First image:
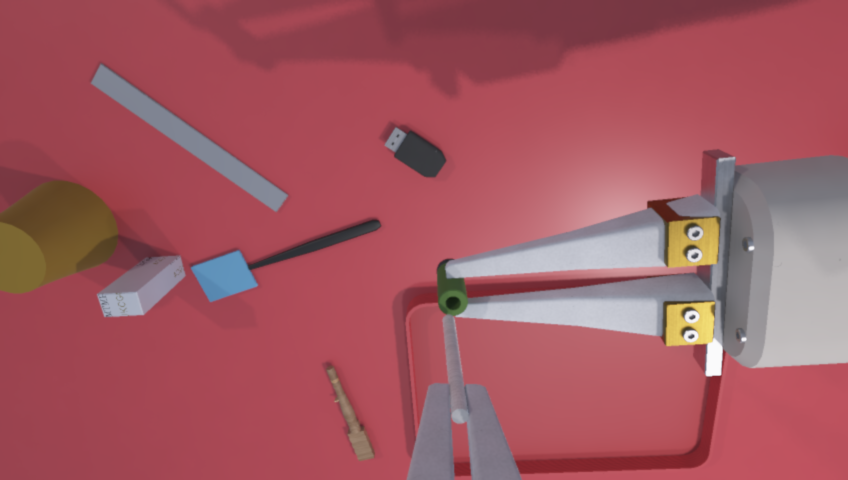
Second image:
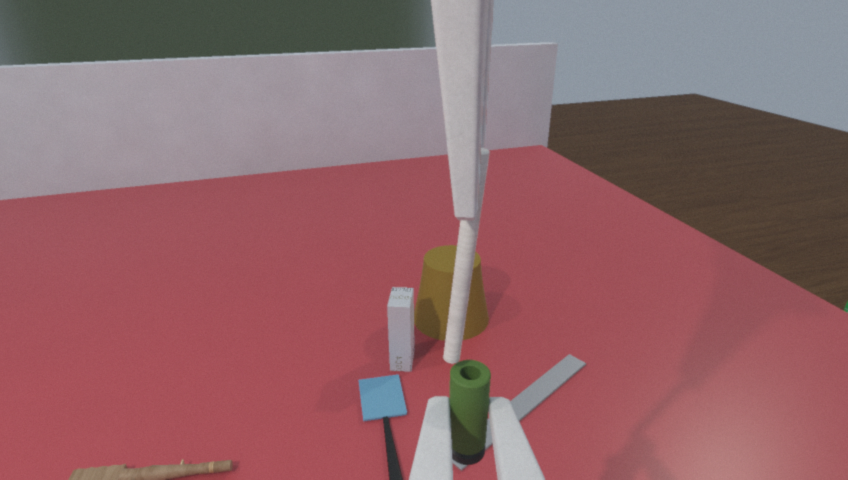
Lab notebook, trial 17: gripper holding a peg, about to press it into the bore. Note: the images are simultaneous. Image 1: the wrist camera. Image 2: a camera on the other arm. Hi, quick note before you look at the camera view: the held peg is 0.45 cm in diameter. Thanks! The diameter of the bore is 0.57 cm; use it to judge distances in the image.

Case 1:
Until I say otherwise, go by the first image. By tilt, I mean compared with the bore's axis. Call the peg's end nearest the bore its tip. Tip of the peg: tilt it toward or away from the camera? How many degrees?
Toward, 5°
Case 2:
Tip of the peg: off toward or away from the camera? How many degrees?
Away, 5°
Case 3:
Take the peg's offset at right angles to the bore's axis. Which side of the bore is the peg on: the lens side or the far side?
the far side
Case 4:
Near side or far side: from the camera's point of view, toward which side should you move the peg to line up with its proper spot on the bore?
Near side
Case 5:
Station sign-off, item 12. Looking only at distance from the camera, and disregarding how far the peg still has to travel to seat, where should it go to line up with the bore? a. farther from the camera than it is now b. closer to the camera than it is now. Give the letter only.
b
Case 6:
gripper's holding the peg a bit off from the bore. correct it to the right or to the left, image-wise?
to the right
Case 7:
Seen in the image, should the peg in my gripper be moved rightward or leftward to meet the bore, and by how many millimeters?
Rightward, 2.2 mm
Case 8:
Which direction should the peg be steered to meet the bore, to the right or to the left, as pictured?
It should be steered to the right.
